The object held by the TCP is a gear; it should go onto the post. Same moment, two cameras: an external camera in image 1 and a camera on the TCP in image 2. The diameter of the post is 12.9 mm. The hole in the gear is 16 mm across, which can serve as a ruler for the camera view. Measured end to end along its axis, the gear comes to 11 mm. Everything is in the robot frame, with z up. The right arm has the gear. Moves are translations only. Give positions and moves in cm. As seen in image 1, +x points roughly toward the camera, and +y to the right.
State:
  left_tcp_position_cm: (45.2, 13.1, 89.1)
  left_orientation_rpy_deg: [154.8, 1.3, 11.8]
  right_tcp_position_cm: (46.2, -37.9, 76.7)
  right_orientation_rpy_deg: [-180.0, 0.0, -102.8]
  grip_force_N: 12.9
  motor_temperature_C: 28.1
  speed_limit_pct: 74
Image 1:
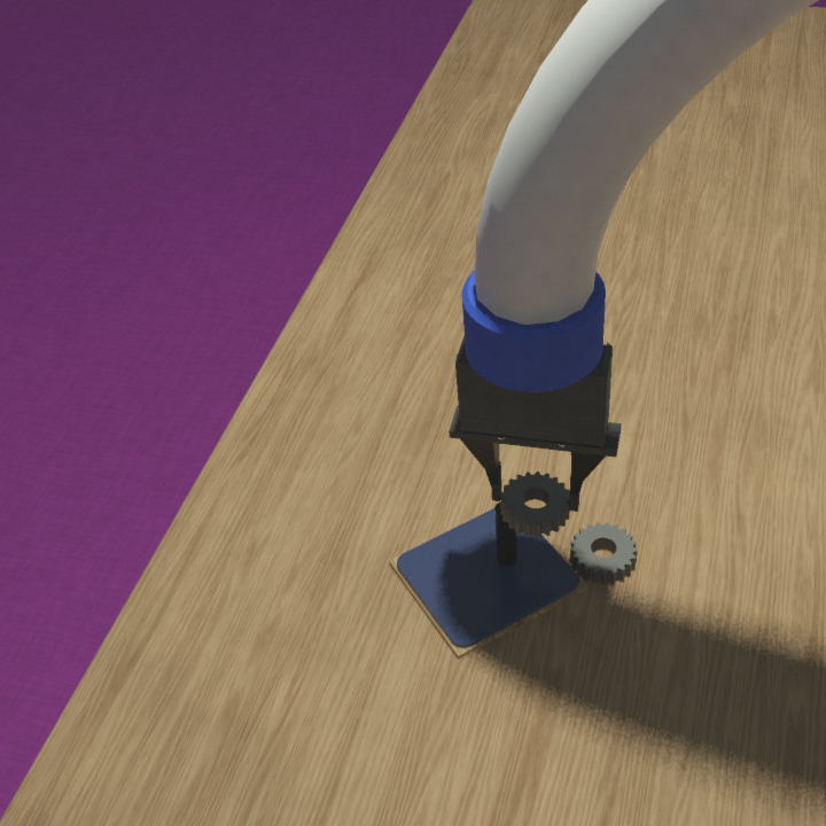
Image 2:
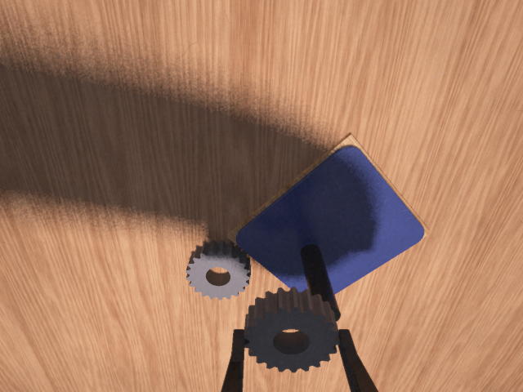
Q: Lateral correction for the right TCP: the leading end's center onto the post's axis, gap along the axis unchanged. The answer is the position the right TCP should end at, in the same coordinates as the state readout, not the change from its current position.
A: (45.8, -39.7, 76.7)
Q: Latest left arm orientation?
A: [154.8, 1.3, 11.8]
